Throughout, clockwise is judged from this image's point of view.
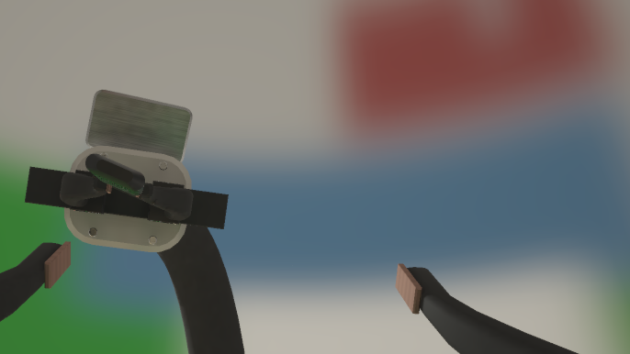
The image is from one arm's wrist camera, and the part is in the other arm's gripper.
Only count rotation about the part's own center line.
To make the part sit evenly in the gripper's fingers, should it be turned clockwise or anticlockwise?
Anticlockwise

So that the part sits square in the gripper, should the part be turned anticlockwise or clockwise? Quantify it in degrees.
Anticlockwise, 16°
